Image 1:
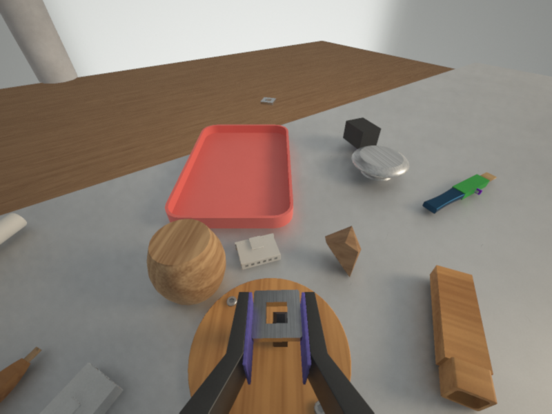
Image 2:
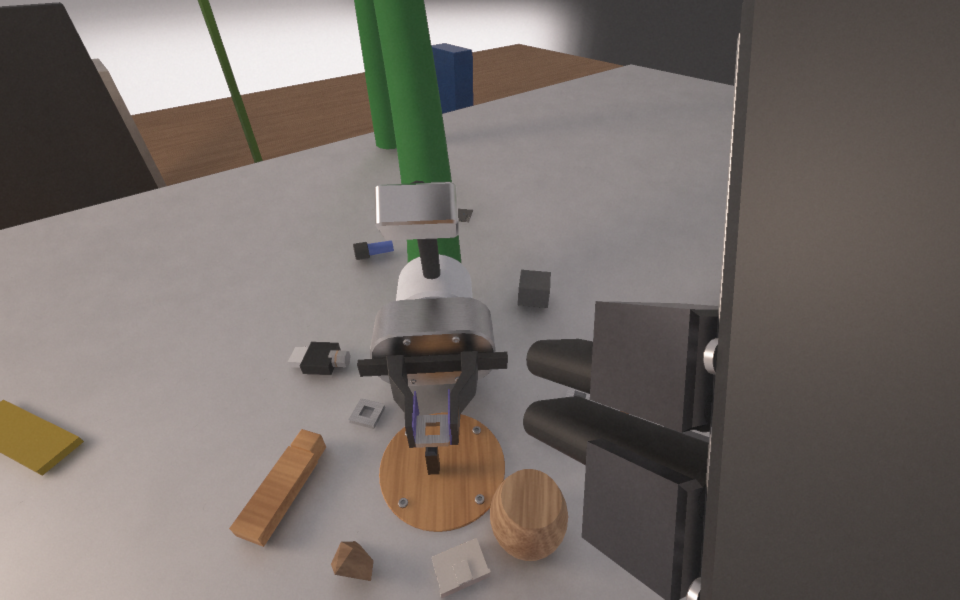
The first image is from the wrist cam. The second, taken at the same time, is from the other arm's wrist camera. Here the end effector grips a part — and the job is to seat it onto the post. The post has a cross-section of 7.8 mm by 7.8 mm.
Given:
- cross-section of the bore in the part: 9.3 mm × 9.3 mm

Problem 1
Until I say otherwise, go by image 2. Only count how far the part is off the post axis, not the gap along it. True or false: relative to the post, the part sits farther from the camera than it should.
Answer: True
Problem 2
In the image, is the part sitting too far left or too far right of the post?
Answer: Right
